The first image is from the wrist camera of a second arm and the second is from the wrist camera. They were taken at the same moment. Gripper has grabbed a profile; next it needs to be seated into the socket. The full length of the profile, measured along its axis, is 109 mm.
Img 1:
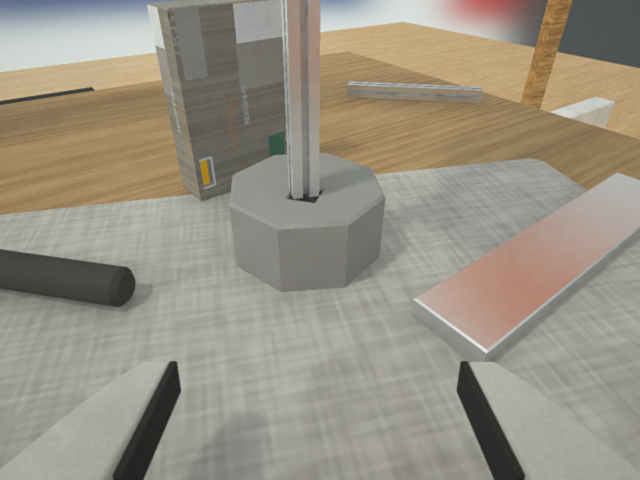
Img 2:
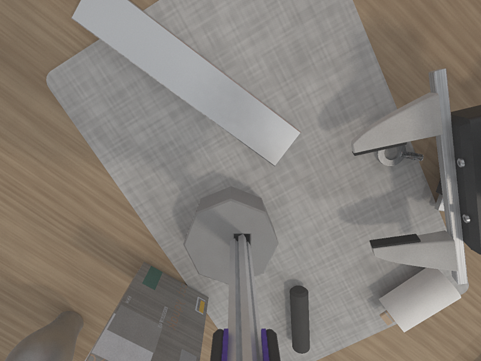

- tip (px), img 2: [240, 243]
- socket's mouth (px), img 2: [242, 241]
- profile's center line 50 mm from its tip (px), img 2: [242, 288]
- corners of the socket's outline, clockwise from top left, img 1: [296, 185], [322, 188], [314, 202], [287, 198]
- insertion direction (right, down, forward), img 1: [0.00, 0.82, 0.57]
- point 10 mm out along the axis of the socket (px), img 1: [304, 169]
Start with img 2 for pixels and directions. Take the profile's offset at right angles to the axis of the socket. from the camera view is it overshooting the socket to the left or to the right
to the left
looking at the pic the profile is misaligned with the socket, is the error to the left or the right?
to the left
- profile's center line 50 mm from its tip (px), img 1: [301, 54]
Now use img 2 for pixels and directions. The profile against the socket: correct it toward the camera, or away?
toward the camera
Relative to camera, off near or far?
Far
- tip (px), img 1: [303, 191]
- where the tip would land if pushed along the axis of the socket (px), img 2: [240, 243]
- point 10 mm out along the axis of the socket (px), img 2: [242, 248]
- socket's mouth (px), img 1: [305, 193]
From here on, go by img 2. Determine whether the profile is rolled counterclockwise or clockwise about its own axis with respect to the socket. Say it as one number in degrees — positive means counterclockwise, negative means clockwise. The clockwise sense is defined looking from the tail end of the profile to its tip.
29.8
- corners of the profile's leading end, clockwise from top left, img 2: [230, 240], [243, 233], [250, 245], [237, 252]
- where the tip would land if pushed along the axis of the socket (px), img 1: [303, 191]
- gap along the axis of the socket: 0 mm
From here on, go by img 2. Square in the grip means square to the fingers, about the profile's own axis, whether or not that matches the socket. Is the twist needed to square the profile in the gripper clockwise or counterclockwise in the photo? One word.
clockwise
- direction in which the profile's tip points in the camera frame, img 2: [-0.02, -0.25, 0.97]
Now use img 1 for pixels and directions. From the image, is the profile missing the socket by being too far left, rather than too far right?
Yes
